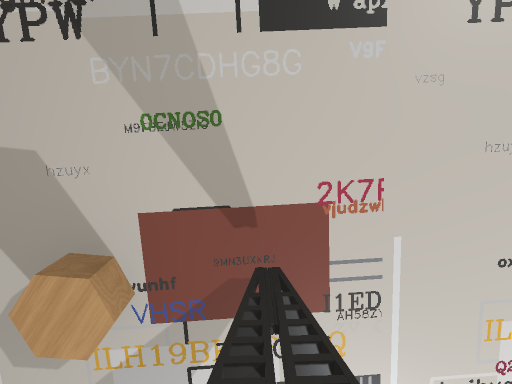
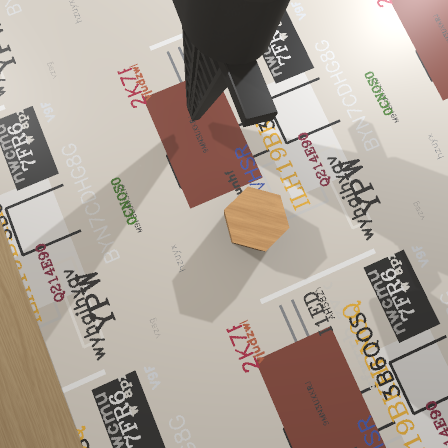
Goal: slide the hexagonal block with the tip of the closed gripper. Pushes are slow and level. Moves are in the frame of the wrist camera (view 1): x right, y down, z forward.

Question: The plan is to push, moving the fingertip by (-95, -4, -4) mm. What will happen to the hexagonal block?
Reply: It slides, and turns counterclockwise by about 50° (seen from above).

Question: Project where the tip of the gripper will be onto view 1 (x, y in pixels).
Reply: (61, 266)

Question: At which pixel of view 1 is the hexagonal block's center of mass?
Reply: (77, 303)
